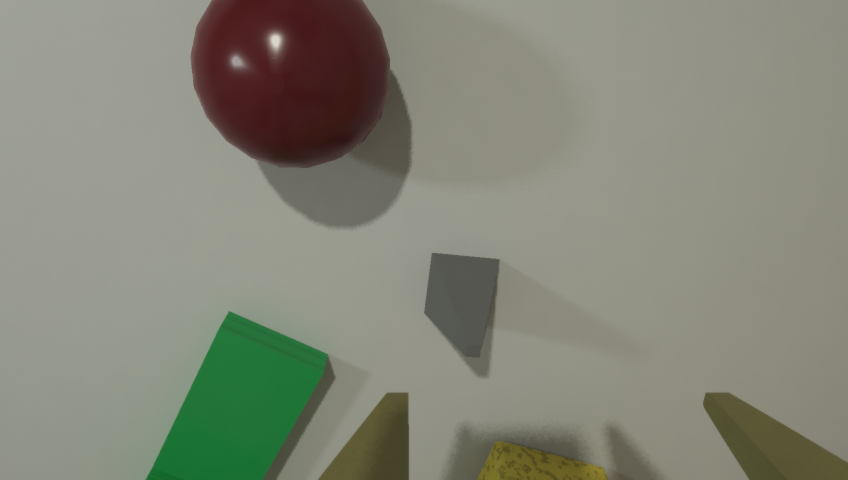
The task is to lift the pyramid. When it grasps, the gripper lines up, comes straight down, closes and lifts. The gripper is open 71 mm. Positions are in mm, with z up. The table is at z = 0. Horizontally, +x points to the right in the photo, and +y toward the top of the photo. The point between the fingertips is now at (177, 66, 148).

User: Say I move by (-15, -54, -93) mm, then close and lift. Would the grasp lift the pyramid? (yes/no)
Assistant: no

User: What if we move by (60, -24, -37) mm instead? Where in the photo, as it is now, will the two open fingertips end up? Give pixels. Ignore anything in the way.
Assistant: (600, 383) and (822, 383)

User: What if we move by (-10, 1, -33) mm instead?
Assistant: (372, 323) and (615, 324)
